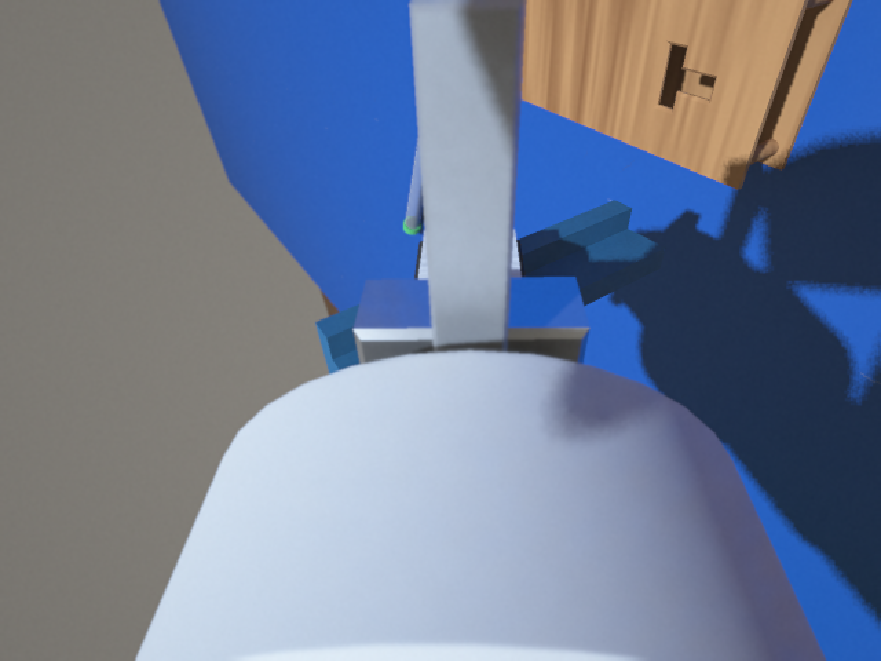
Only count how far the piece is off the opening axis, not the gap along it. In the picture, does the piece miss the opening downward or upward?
It misses downward in the picture.
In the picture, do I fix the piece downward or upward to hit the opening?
Fix it upward in the picture.
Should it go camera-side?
No.
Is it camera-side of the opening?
Yes.
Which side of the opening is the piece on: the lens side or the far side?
the lens side
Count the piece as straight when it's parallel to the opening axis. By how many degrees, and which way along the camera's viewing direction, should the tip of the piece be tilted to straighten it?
2.3° toward the camera
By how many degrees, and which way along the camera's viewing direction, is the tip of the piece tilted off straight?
2.3° away from the camera
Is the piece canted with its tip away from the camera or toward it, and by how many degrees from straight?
Tip away from the camera, 2.3°
